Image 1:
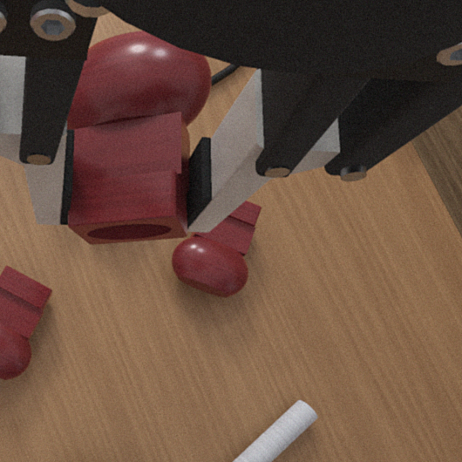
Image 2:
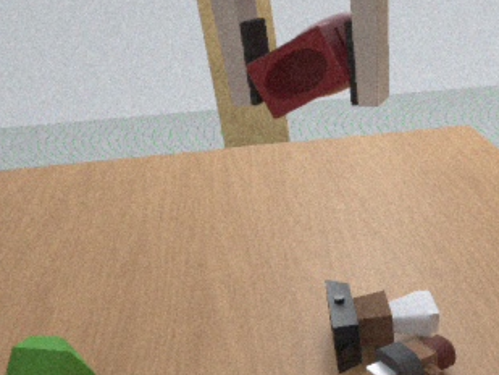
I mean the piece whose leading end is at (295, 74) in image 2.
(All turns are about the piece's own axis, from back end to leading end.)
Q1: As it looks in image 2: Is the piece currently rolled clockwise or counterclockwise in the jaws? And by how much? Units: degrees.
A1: 24° counterclockwise
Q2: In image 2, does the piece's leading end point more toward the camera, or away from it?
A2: toward
